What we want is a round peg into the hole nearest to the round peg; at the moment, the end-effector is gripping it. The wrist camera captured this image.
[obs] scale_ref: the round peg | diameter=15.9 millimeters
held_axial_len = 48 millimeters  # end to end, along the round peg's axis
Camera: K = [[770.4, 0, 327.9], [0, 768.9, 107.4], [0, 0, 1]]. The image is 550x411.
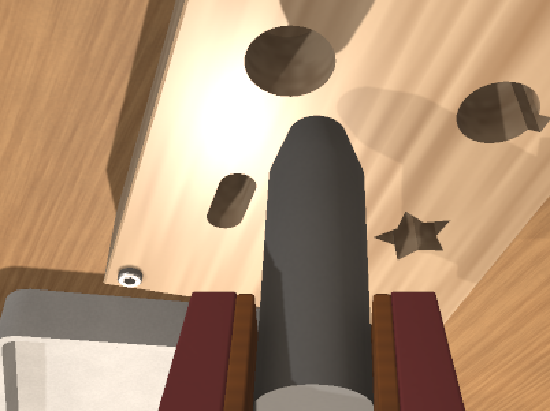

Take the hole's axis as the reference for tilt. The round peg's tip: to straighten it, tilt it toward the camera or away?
Away, by 4°.

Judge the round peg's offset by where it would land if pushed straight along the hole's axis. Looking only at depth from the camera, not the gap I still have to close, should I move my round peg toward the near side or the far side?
Toward the near side.

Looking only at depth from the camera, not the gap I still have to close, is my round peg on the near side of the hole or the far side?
It's on the far side.

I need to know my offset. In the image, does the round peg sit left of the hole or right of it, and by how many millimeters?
Right of it, 4.1 mm

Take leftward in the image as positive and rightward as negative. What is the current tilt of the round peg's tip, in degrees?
-3°

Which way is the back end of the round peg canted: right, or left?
It's canted left.

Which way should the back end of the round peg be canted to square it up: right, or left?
It should be canted right.
